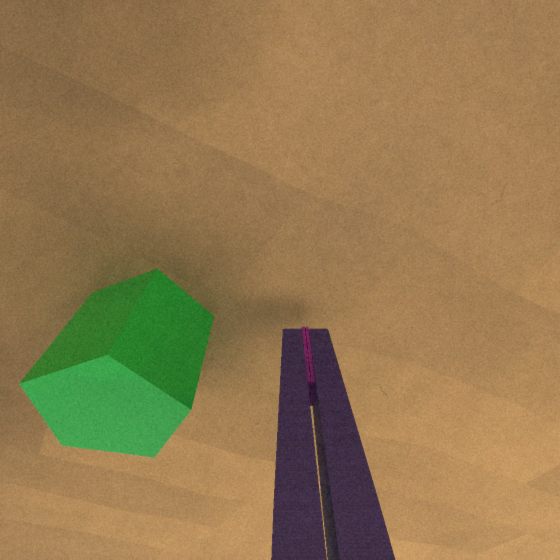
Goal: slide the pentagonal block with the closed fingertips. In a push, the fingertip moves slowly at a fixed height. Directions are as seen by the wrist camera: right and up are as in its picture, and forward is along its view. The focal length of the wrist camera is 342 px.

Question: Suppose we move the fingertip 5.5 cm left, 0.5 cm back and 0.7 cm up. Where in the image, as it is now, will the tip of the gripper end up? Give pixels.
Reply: (145, 320)

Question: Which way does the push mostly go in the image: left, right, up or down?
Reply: left

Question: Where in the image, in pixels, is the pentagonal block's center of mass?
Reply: (134, 359)

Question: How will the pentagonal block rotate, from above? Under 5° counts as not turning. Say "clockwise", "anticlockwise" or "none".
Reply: anticlockwise

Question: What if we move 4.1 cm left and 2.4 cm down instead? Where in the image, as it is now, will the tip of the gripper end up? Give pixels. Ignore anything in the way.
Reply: (189, 403)

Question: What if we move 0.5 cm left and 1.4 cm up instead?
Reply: (289, 298)

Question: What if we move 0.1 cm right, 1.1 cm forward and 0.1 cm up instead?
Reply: (304, 329)
